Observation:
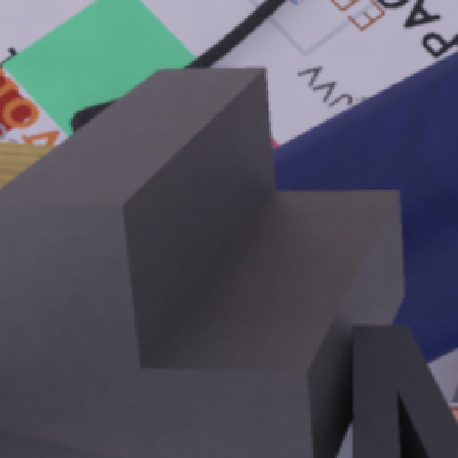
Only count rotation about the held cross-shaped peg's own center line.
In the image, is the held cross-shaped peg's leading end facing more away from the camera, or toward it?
away

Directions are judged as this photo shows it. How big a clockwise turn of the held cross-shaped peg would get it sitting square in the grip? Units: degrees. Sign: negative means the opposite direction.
3
